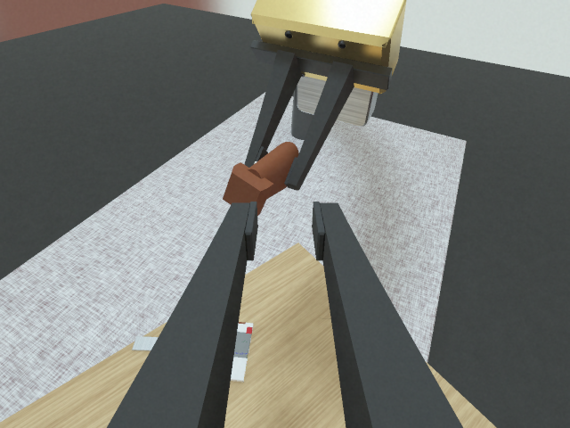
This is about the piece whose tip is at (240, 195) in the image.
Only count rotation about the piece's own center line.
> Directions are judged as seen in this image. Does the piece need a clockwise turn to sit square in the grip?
no
